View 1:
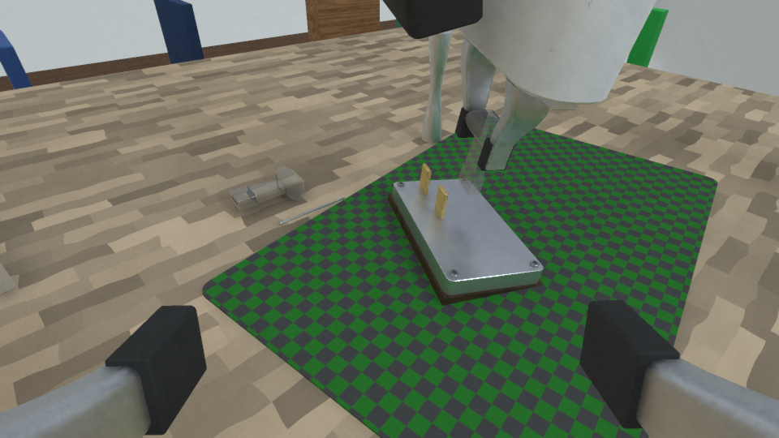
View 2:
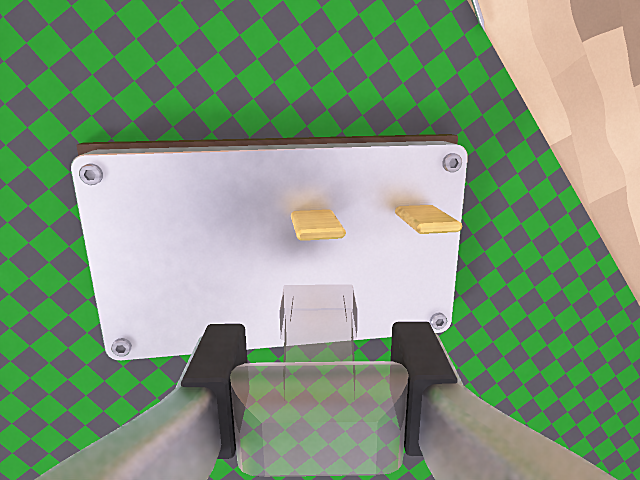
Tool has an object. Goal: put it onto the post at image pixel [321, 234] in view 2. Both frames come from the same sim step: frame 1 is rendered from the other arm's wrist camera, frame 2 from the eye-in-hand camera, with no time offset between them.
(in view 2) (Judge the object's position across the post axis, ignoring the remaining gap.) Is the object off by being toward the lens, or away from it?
Away from the lens, 16.4 mm.
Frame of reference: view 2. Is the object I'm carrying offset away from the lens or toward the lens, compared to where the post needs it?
It's offset away from the lens.
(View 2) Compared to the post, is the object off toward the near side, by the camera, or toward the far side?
Toward the far side, 16.4 mm.
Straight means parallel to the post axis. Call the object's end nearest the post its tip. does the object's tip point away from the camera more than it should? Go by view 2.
yes
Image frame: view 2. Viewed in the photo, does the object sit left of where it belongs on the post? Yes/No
Yes
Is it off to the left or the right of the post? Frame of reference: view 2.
left
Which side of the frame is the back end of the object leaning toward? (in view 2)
Left
